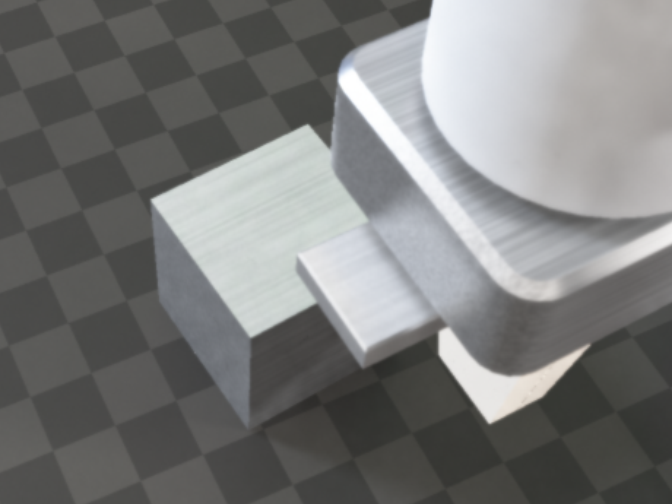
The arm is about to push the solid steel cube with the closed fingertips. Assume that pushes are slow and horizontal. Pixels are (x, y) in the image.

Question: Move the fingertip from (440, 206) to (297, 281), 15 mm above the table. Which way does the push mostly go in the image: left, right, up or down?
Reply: left

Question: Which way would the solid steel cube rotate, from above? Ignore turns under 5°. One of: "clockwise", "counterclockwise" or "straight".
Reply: straight
